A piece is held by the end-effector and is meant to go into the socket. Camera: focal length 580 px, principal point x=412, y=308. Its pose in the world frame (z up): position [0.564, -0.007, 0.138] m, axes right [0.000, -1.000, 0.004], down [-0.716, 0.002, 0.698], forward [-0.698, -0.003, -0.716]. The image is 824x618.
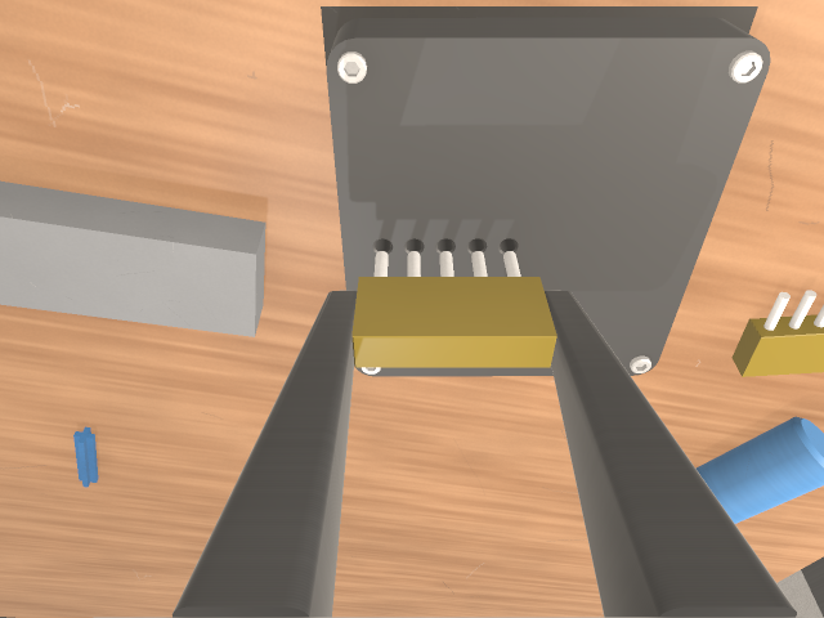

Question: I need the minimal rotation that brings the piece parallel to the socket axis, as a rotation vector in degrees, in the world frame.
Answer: [0, 0, 0]
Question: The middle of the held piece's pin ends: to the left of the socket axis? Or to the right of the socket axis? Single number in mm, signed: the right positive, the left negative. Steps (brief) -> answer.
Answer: Leading end at x=445, y=256, socket at x=445, y=246
Gap along the axis ≈ 3.6 mm
Pushed straight in, it lands at x=445, y=248
Its miss has a component of 0.5 px to the left
Scale that way ≈ 3.92 px/mm
Offset = 0.5 / 3.92 = 0.1 mm
Final answer: -0.1
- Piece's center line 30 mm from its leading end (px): x=452, y=336
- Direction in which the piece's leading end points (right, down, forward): [0.00, -0.64, 0.77]
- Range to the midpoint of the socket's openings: 14.9 cm
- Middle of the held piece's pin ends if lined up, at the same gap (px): x=446, y=254
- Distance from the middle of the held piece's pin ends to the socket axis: 0.4 mm
